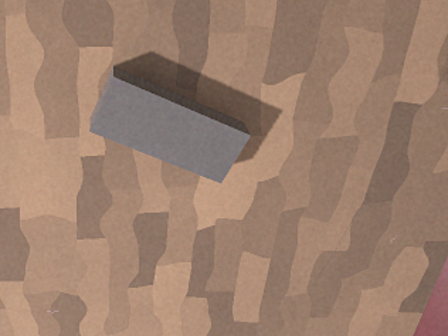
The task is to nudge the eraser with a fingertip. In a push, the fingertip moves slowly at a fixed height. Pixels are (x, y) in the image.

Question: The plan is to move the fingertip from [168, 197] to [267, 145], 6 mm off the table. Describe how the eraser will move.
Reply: It slides, and turns counterclockwise by about 35° (seen from above).
